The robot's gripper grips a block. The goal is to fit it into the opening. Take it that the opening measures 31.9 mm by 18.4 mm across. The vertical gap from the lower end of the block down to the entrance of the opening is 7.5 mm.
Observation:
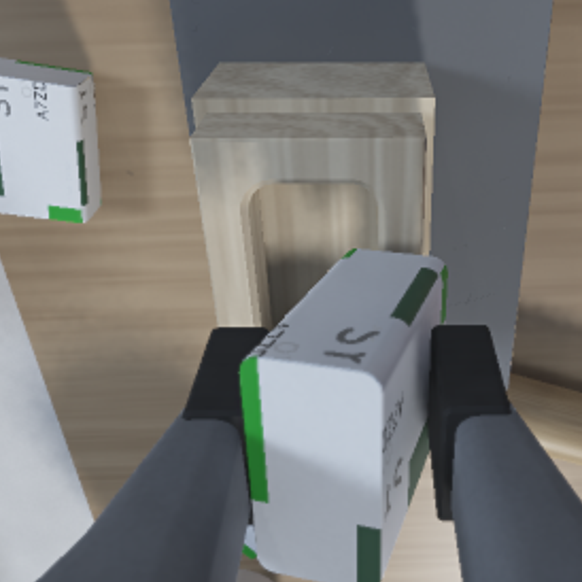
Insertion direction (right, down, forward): [-0.03, -0.55, 0.83]
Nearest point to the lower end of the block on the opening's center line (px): [314, 314]
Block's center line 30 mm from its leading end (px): [325, 462]
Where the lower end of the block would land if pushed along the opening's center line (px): [391, 318]
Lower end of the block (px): [393, 345]
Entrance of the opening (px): [317, 288]
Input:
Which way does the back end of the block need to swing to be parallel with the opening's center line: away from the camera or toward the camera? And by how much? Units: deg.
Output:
Away, 5.5 degrees
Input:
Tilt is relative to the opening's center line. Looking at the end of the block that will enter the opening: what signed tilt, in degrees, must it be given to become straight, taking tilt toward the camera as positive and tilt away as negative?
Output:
5.5°
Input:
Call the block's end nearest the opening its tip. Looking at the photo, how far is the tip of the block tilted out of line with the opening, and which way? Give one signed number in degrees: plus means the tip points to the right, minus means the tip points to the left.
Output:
16.5°
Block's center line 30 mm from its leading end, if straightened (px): [401, 490]
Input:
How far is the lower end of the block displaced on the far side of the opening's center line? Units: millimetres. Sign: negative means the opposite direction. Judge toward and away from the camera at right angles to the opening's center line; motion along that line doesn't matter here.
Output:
4.8
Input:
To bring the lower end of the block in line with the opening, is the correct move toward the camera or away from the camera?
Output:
Toward
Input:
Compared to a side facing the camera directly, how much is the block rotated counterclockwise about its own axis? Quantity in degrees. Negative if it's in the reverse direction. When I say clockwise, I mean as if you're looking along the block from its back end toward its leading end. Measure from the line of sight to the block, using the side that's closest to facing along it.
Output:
25.8
